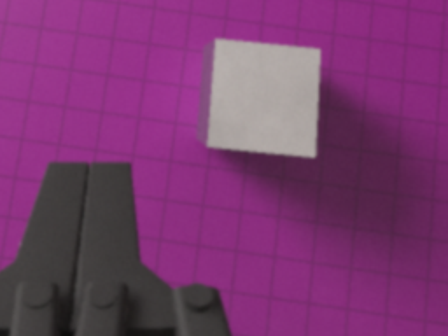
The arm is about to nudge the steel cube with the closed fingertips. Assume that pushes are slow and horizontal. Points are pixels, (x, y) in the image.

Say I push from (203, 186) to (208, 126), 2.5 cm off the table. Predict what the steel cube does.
It slides, and turns clockwise by about 15° (seen from above).
